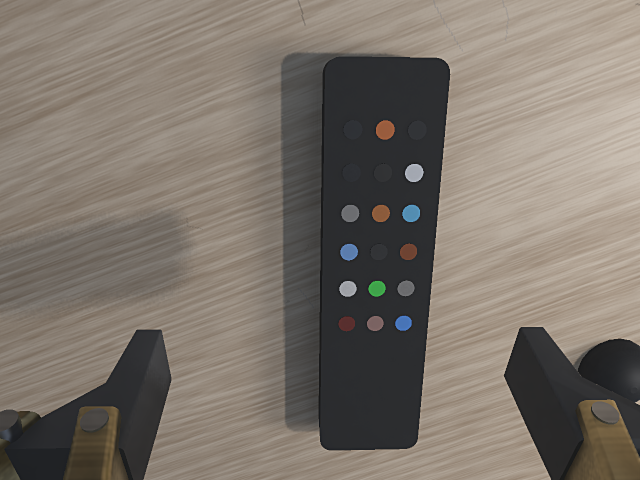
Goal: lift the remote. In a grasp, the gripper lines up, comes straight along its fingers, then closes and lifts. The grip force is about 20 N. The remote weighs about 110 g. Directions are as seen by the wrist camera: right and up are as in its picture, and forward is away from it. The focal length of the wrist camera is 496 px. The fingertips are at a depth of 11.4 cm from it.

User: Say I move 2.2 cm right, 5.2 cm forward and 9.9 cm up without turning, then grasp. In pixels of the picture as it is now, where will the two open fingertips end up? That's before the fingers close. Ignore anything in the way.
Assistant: [282, 20] and [518, 24]

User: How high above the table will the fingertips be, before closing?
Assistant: 2.6 cm

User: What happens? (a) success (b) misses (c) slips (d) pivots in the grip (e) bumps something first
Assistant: b

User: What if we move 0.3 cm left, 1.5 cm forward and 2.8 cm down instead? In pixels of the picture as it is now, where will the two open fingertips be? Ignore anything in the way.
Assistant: [171, 450] and [476, 444]

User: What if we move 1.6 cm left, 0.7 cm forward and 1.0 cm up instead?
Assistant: [109, 305] and [434, 303]

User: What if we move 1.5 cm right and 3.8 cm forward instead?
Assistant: [256, 326] and [512, 324]

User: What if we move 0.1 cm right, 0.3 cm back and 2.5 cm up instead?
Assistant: [167, 246] and [522, 246]

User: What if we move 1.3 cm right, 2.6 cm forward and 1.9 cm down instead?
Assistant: [243, 404] and [523, 400]

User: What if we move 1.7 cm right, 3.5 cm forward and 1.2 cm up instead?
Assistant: [259, 286] and [522, 285]
